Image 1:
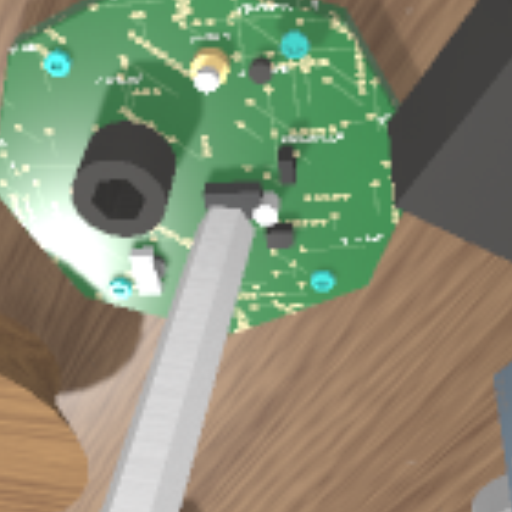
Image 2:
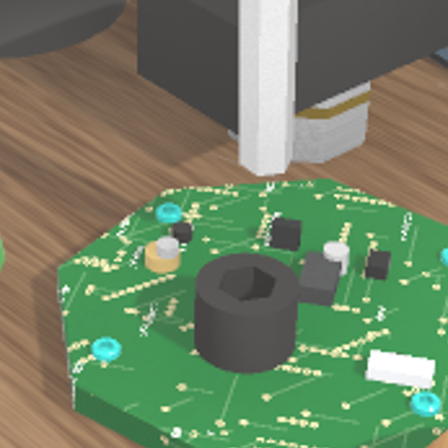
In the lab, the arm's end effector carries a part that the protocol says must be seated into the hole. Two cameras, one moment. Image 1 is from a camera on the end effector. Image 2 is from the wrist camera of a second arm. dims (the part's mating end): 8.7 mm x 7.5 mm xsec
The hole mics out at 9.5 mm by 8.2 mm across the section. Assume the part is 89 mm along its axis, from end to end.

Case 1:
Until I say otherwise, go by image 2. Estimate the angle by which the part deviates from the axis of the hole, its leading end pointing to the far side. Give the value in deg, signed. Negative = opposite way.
5

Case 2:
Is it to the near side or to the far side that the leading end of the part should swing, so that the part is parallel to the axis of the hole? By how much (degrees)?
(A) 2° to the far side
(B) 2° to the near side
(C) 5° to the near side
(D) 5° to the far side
C

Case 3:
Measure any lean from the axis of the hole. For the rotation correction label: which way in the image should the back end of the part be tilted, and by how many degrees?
Right, 2°

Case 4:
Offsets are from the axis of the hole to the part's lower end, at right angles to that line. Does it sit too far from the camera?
Yes.

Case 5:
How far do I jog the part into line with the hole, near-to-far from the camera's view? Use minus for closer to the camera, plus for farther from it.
-19.5 mm

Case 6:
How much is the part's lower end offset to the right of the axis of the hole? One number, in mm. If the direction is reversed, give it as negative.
1.9

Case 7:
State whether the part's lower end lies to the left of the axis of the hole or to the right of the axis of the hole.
Right
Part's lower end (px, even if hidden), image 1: (227, 224)
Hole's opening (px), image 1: (118, 199)
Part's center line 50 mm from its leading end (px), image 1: (144, 497)
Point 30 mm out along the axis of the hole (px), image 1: (78, 330)
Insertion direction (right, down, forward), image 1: [0.04, -0.50, 0.86]
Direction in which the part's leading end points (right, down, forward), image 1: [0.14, -0.49, 0.86]
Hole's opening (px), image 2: (247, 283)
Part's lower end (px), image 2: (266, 162)
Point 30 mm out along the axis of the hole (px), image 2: (255, 114)
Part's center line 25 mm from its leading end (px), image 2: (268, 28)
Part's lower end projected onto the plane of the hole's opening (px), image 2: (263, 213)
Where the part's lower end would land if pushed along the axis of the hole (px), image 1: (233, 186)

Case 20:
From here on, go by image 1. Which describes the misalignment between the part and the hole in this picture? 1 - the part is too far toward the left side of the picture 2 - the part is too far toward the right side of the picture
2

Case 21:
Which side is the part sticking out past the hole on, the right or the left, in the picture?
right

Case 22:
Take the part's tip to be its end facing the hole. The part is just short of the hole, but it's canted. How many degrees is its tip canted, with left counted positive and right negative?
-5°
